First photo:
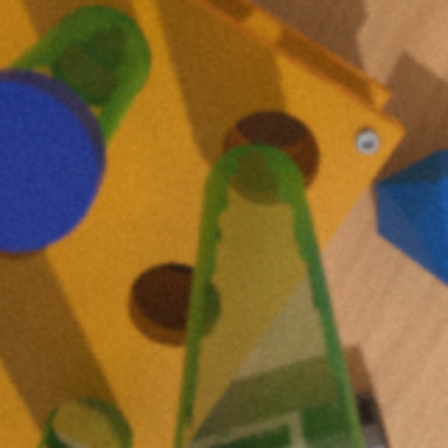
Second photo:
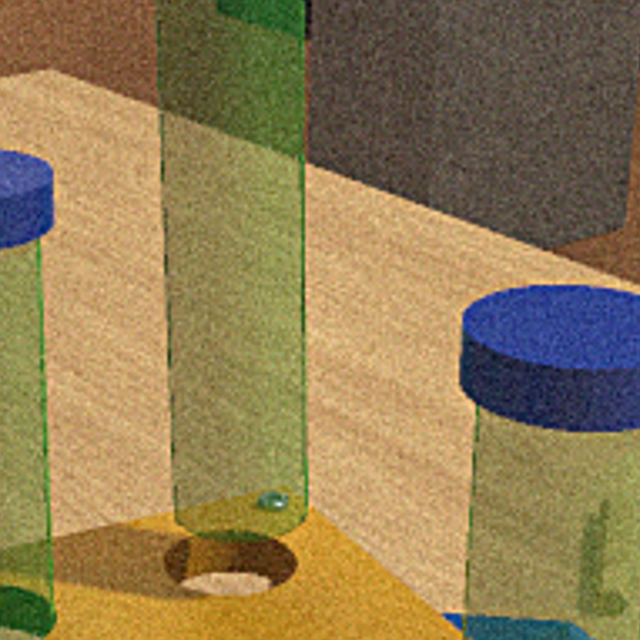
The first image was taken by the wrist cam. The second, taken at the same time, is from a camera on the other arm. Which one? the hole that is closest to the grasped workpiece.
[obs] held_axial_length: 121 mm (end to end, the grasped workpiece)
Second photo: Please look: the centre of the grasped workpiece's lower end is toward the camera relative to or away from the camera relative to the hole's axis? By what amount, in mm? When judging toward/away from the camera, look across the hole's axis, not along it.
4 mm toward
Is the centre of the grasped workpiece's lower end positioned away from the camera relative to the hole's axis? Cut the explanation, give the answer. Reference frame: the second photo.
no
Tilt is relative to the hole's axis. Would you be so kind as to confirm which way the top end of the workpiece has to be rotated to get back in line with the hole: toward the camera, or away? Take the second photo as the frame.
Toward
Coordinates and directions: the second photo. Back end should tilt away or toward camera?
toward
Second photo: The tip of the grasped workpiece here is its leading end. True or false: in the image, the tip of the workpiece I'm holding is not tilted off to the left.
True
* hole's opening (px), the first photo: (270, 158)
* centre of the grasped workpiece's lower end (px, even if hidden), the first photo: (254, 191)
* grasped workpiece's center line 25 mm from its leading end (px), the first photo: (256, 233)
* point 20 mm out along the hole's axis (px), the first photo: (268, 192)
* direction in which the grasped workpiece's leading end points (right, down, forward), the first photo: [-0.05, -0.30, 0.95]
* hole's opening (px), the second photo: (230, 561)
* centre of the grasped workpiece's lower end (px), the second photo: (240, 518)
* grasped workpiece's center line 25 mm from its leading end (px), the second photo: (237, 358)
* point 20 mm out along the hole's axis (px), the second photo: (230, 442)
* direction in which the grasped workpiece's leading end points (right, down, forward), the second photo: [0.04, 0.94, 0.33]
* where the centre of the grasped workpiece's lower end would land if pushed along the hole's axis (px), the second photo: (240, 575)
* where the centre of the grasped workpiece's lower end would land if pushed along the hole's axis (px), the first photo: (256, 174)
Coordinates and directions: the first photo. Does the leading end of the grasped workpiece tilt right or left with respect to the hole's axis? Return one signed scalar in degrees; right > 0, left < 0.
-2
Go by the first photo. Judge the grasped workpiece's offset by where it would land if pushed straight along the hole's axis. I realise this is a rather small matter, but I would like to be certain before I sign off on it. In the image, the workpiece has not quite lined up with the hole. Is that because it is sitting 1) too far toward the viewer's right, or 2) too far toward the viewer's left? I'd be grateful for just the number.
2
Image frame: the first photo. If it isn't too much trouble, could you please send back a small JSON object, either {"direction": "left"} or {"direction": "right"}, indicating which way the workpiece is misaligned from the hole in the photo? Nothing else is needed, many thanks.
{"direction": "left"}
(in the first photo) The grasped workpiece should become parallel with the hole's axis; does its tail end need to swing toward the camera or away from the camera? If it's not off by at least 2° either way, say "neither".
away
